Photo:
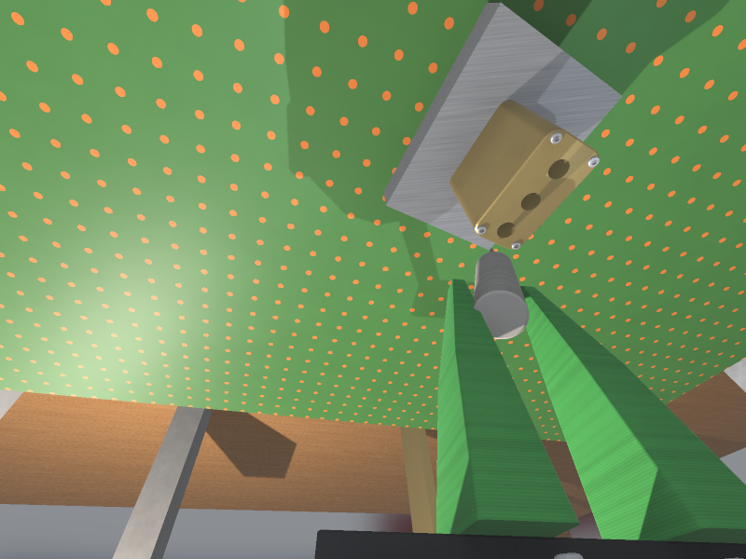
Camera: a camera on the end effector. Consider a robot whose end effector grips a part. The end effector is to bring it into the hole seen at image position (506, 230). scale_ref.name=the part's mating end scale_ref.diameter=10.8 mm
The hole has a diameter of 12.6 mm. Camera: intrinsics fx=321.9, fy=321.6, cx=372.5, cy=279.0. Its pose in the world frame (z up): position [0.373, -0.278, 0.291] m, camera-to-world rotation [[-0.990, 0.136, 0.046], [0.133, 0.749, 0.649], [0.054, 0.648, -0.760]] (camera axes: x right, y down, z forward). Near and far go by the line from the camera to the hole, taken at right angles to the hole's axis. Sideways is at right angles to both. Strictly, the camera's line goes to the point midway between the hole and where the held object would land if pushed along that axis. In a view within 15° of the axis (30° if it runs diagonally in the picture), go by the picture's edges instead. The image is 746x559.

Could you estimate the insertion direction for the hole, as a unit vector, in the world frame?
[0.00, 0.00, -1.00]
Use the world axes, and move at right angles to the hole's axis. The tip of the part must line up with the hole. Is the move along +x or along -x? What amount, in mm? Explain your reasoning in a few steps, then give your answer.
Move right ≈ 15.0 mm, along [-0.86, -0.51, 0.00]
Move farther from the camera ≈ -4.6 mm, along [-0.51, 0.86, 0.00]
x: 15.0 × -0.86 + -4.6 × -0.51 = -10.6 mm
=> -x, 10.6 mm
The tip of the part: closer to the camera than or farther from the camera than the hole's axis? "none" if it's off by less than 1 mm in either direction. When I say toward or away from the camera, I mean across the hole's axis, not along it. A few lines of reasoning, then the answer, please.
Leading end at [491, 249], hole at [506, 230]
Gap along the axis ≈ 5.0 mm
Pushed straight in, it lands at [489, 245]
Its miss has a component of 5.0 px farther from the camera
Scale that way ≈ 1.08 px/mm
Offset = 5.0 / 1.08 = 4.6 mm
=> farther
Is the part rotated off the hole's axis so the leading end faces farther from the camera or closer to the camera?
farther
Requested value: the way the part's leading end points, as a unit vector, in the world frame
[-0.30, 0.42, -0.85]
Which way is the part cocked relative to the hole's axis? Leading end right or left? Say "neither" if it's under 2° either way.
right
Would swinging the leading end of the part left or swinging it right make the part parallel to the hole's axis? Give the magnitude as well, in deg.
left, 3°
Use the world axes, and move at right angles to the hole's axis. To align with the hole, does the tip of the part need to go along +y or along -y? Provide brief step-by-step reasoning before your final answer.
Move right ≈ 15.0 mm, along [-0.86, -0.51, 0.00]
Move farther from the camera ≈ -4.6 mm, along [-0.51, 0.86, 0.00]
y: 15.0 × -0.51 + -4.6 × 0.86 = -11.6 mm
=> -y
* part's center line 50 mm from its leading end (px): [493, 267]
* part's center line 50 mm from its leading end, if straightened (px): [519, 298]
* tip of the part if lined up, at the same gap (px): [508, 234]
